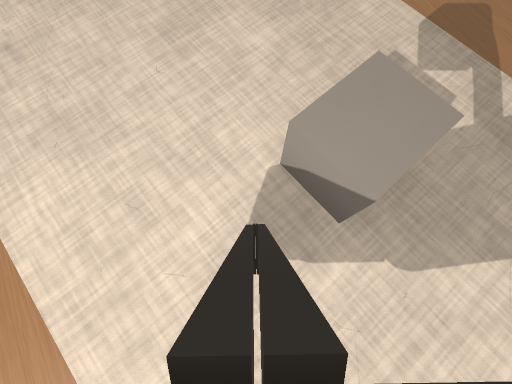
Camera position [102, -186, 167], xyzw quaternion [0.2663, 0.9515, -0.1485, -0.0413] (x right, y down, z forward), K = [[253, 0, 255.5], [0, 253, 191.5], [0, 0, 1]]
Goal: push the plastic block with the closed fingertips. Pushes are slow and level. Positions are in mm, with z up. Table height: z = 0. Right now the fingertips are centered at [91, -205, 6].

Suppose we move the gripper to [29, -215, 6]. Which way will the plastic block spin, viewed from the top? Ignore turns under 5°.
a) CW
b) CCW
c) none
c

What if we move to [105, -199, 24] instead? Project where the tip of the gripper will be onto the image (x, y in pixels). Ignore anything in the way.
[240, 254]

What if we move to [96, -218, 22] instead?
[237, 218]
